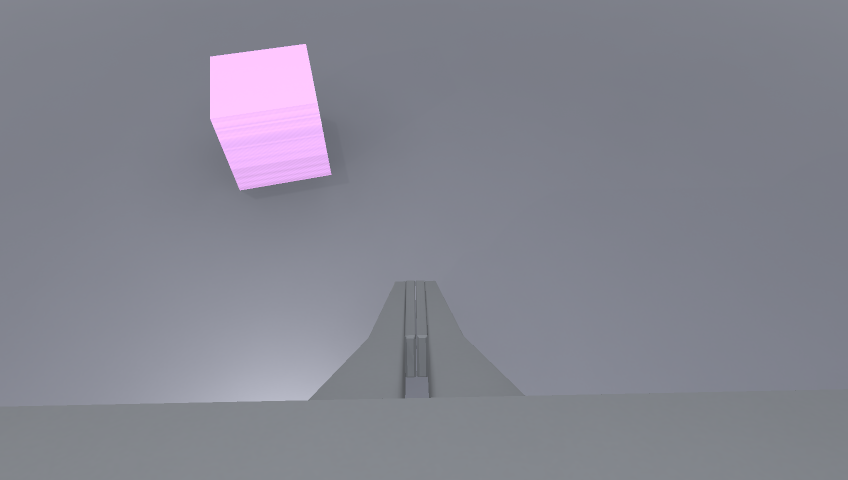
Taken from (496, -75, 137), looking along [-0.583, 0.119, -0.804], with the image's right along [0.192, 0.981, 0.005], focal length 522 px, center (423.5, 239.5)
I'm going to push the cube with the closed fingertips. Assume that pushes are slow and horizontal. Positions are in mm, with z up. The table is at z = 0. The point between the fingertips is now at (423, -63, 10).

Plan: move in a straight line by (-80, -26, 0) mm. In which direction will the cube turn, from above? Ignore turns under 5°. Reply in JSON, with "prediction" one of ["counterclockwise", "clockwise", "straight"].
{"prediction": "counterclockwise"}
